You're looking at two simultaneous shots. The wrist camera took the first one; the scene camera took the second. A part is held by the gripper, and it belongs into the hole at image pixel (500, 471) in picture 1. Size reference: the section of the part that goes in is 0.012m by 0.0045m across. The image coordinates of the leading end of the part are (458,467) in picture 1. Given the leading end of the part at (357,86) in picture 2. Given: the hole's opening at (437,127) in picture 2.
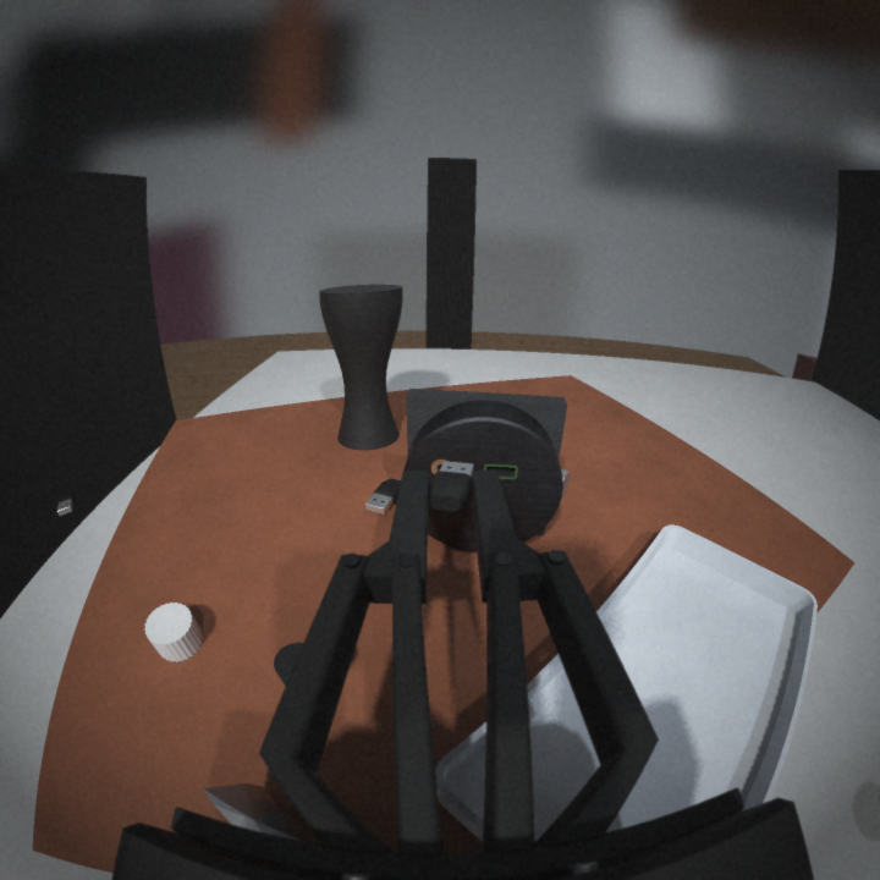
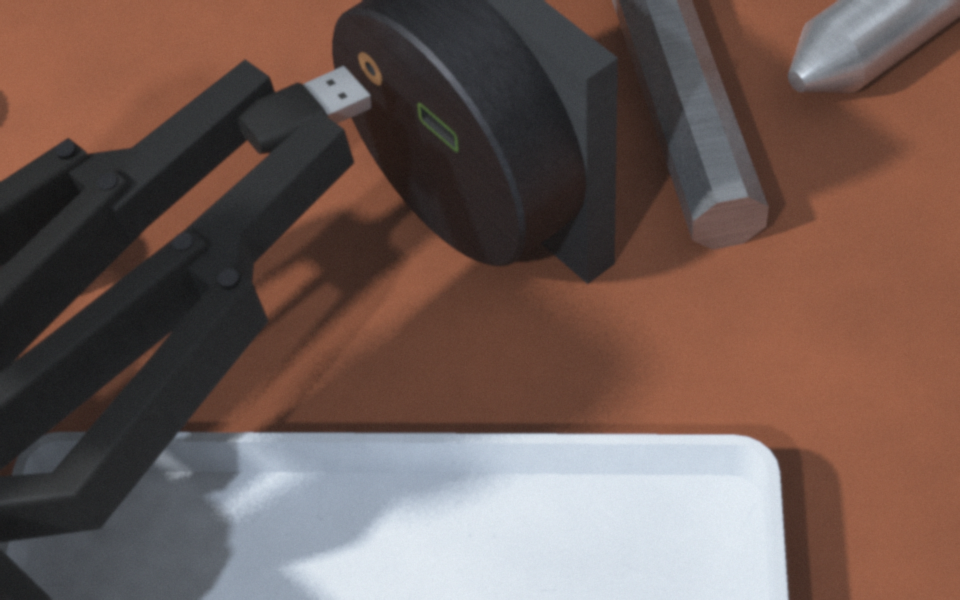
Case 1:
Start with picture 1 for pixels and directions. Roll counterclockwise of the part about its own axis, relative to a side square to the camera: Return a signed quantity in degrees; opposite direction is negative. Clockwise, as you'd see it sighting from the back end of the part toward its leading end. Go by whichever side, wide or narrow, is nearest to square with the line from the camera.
17

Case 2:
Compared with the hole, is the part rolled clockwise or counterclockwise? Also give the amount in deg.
counterclockwise, 1°

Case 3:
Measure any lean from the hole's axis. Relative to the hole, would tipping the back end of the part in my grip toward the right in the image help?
Yes

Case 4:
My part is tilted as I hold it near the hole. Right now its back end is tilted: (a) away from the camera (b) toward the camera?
b

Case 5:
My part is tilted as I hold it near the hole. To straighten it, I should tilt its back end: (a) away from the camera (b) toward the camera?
a

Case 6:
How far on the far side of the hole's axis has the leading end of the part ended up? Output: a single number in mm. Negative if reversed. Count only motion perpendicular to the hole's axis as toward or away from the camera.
-7.5
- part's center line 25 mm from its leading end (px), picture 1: (446,497)
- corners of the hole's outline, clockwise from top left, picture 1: (486,465), (515,467), (514,477), (485,476)
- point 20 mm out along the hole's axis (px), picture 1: (502,498)
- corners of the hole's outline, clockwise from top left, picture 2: (420,105), (454,135), (455,149), (421,119)
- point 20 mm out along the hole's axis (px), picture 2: (371,172)
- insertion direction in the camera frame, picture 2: [0.76, -0.55, 0.34]
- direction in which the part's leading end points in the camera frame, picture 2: [0.83, -0.43, 0.36]
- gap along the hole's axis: 9.1 mm
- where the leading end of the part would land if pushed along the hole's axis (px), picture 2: (387,67)
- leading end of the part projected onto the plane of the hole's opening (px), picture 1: (459,456)
